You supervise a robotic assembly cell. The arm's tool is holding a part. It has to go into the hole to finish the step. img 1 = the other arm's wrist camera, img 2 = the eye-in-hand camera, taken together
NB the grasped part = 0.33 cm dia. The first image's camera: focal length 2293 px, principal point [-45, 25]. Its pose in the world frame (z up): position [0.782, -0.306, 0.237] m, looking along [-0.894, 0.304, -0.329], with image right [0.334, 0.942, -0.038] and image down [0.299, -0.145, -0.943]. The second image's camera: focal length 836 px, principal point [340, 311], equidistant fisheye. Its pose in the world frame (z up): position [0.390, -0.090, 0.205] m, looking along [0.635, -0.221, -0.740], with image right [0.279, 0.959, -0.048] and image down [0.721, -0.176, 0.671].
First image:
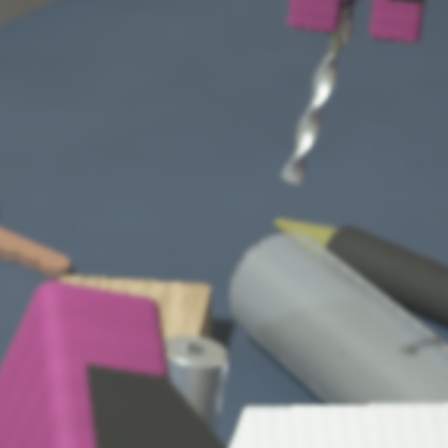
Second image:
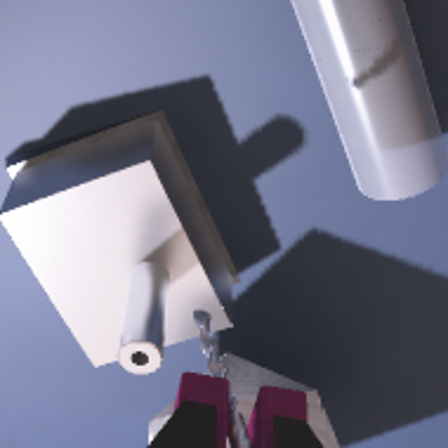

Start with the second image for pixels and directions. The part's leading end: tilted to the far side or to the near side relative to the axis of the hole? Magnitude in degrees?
Far side, 7.8 deg

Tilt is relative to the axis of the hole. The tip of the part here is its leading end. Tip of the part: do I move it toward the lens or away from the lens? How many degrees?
Toward the lens, 7.8°

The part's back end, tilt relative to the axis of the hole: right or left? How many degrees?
Right, 9.9 deg

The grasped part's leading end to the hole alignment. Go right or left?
Left

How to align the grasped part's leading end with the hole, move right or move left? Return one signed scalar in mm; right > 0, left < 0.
-11.8

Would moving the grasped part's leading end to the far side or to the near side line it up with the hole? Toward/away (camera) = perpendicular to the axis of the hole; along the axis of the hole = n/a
Far side

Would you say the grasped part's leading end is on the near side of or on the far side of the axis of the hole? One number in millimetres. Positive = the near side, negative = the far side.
29.7
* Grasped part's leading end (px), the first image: [290, 180]
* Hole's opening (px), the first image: [193, 349]
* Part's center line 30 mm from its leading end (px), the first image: [351, 1]
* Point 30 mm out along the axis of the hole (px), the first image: [221, 159]
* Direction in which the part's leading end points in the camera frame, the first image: [-0.29, 0.94, 0.16]
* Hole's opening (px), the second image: [139, 358]
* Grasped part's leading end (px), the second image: [201, 313]
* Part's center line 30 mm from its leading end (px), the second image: [231, 415]
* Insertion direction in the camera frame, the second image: [-0.10, -0.64, 0.77]
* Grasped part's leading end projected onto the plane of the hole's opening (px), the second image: [204, 256]
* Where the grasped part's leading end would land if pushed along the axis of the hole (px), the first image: [274, 286]
